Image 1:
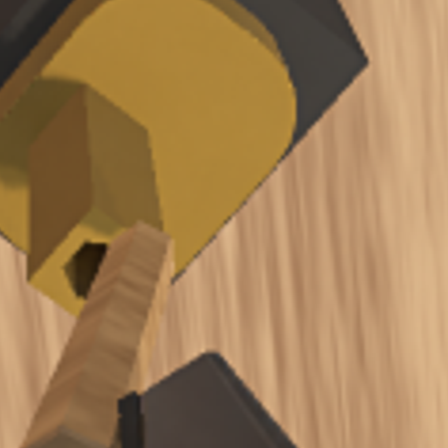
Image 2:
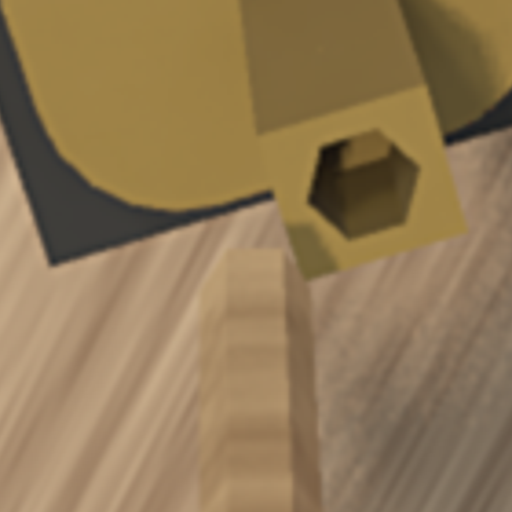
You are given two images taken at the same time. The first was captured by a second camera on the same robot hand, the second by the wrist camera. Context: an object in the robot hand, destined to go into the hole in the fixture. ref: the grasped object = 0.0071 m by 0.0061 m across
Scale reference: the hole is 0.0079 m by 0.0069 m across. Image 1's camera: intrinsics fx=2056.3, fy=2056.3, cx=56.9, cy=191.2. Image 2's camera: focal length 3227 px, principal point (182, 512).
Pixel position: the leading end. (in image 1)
(143, 254)
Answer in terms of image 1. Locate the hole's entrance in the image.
(97, 272)
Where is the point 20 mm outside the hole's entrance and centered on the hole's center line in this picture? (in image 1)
(103, 351)
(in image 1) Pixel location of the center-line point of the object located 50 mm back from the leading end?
(101, 374)
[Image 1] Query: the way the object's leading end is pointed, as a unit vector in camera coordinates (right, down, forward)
[0.11, -0.16, 0.98]
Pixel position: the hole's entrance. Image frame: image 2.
(363, 185)
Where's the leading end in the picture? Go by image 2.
(255, 287)
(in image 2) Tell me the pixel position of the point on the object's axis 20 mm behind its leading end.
(259, 464)
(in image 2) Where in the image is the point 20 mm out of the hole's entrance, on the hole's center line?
(384, 273)
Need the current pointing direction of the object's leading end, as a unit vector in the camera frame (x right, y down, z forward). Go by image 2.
[0.01, -0.57, 0.82]
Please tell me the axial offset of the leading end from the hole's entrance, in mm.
11.7 mm
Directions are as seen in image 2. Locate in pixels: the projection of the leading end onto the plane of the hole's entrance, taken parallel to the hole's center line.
(249, 235)
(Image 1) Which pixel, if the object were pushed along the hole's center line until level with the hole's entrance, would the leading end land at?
(138, 212)
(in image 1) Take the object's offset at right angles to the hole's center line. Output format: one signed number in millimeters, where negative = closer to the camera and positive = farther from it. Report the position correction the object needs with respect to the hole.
6.6
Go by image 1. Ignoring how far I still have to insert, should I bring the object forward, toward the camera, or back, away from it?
I should bring it back.
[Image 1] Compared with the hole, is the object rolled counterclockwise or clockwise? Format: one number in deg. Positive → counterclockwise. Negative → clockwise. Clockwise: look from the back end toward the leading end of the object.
-15.7
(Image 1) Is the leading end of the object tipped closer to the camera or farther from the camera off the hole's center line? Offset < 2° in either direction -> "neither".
Farther
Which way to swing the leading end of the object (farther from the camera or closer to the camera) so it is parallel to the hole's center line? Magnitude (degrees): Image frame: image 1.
Closer, 12.5°
